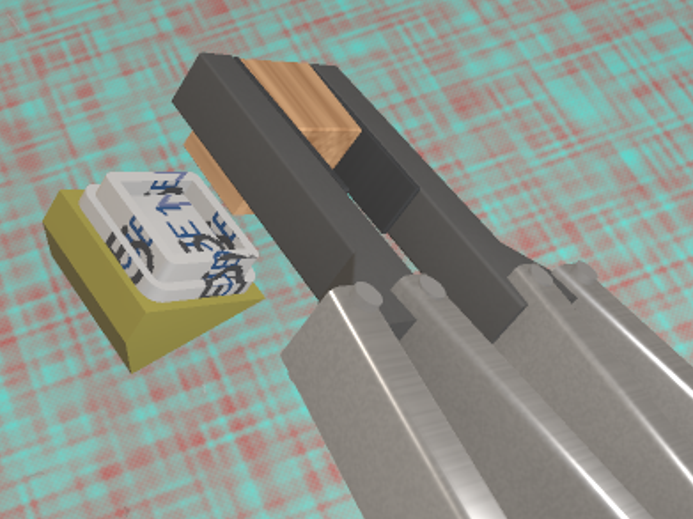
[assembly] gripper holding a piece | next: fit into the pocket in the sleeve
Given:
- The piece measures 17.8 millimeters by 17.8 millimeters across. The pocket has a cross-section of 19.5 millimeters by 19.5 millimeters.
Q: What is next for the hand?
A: Tilt the piece's back end 3° away from the viewer, pivoting on its leading end. Move the piece 5 mm to the left and 3 mm away from the viewer. Then slide it straight in.
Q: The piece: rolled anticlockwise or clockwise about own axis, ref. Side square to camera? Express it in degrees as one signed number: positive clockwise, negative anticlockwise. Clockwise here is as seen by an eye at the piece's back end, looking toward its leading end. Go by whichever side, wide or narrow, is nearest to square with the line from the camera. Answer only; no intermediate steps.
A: 34
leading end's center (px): (241, 179)
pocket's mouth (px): (183, 215)
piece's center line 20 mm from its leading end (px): (298, 98)
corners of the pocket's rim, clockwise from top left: (120, 181), (192, 180), (245, 248), (173, 253)
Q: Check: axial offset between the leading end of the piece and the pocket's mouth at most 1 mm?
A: no
